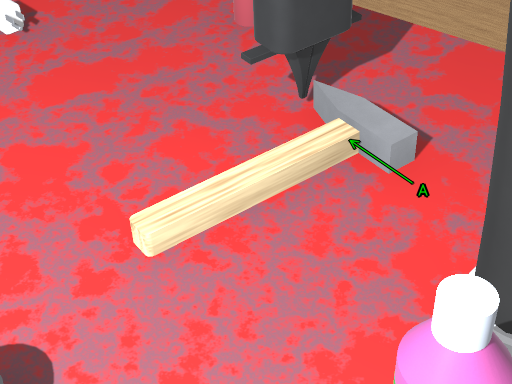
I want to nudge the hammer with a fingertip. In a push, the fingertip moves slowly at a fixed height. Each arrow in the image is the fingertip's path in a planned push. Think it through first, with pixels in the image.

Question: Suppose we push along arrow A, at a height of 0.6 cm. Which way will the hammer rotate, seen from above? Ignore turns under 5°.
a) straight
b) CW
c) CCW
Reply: Center of mass: (353, 133)
Path: (412, 182) to (350, 140)
Looking along the push, its line passes 0.1 cm left of the center of mass.
That leaves almost no lever to turn it.
Answer: a
